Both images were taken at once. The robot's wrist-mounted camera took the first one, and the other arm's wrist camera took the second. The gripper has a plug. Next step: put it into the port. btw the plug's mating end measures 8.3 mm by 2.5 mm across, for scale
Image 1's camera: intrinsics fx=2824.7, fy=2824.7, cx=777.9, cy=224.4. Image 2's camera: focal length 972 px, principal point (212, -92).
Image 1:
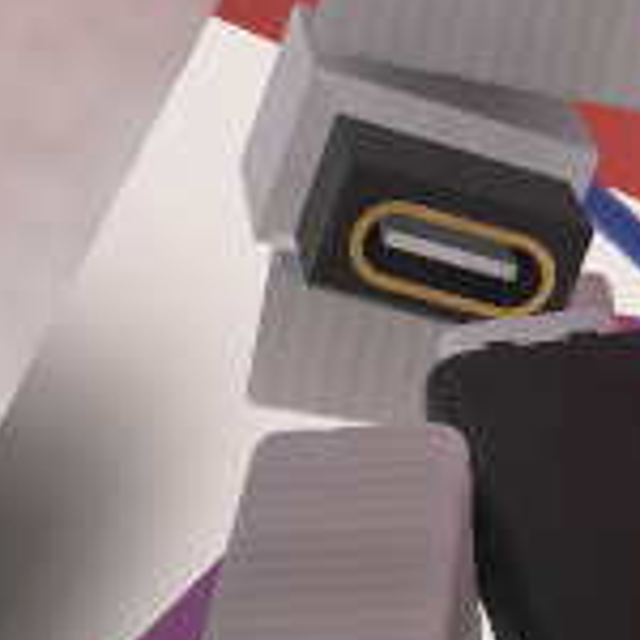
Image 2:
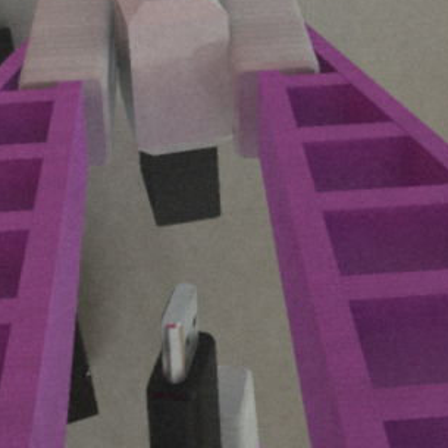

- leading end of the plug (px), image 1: (529, 339)
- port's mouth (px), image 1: (453, 261)
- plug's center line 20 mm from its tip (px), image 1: (622, 531)
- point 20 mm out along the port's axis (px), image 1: (515, 424)
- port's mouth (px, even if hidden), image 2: (178, 194)
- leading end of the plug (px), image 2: (178, 302)
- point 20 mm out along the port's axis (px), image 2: (189, 357)
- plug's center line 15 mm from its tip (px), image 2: (185, 424)
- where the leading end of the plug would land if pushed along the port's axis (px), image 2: (171, 203)
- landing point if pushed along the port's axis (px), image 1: (491, 249)

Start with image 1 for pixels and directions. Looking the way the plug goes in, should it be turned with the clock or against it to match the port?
With it

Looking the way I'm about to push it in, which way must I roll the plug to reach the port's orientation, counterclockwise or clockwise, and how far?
Clockwise, 23.4°.

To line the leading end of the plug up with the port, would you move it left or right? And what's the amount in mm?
left, 1.9 mm

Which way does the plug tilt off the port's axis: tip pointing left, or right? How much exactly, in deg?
left, 1.3 degrees
